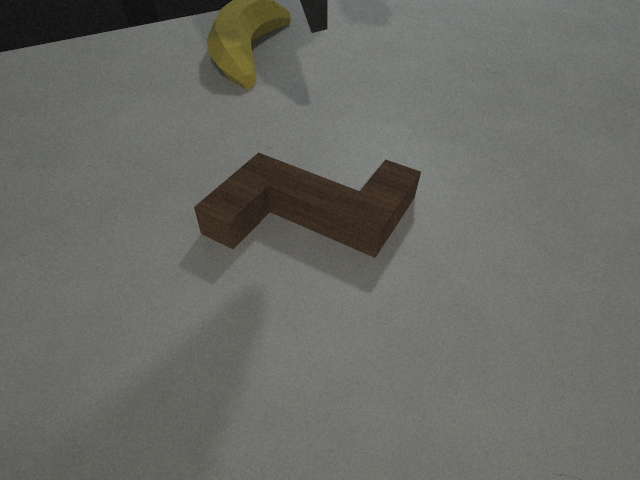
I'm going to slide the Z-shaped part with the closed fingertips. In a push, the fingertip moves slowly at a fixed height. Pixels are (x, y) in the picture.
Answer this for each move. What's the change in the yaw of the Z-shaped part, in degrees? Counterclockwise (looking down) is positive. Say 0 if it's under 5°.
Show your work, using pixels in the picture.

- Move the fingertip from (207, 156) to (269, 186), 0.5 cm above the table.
Center of mass: (313, 202)
The line of the push goes through the center of mass.
That leaves almost no lever to turn it.
Answer: 0
